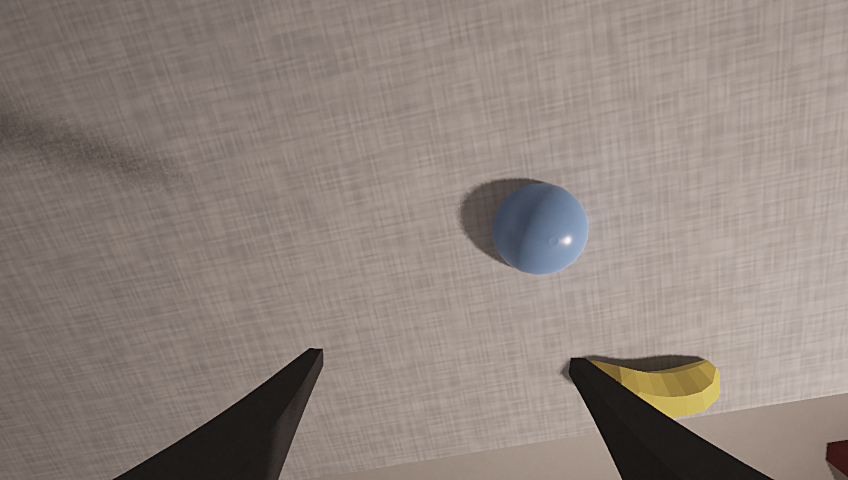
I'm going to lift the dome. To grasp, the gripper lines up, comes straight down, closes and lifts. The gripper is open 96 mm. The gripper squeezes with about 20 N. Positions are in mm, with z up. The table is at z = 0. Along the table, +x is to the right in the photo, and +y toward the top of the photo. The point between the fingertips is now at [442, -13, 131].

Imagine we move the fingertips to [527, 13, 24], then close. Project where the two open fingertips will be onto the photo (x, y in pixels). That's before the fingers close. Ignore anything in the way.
[497, 228] and [644, 233]

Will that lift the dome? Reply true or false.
false

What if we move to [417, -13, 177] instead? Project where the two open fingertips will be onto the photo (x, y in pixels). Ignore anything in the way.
[184, 453] and [541, 466]

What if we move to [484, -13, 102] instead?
[431, 321] and [638, 328]
